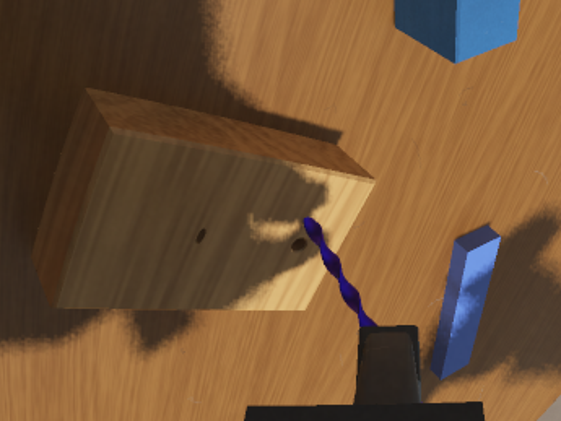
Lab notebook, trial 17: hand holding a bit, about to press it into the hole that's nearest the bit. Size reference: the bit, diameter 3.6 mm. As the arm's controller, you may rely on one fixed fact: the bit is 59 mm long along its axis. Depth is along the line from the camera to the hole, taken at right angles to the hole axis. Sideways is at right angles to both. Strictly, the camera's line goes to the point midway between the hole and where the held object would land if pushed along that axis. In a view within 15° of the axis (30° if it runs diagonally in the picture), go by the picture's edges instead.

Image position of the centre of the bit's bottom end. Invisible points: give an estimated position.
(308, 219)

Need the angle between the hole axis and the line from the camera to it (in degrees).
50

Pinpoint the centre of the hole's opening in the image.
(299, 245)

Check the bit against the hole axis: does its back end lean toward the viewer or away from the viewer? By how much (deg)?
10 degrees away

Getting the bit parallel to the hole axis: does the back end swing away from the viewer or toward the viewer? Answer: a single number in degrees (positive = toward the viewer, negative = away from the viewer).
10

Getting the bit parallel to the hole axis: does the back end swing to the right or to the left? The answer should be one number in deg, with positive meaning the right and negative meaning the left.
12

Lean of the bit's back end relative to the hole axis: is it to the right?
no

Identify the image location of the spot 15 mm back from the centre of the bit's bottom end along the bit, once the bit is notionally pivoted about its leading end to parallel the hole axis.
(345, 258)

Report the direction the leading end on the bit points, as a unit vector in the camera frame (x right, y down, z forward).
[-0.48, -0.80, 0.37]

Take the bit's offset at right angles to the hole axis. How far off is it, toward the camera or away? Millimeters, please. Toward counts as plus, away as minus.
+7.4 mm

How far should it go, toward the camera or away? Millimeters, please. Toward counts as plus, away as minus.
-7.4 mm

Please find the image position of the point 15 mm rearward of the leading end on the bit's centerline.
(337, 272)

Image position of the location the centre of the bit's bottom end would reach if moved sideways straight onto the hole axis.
(304, 251)

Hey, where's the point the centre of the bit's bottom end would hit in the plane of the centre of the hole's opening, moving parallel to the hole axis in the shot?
(302, 214)
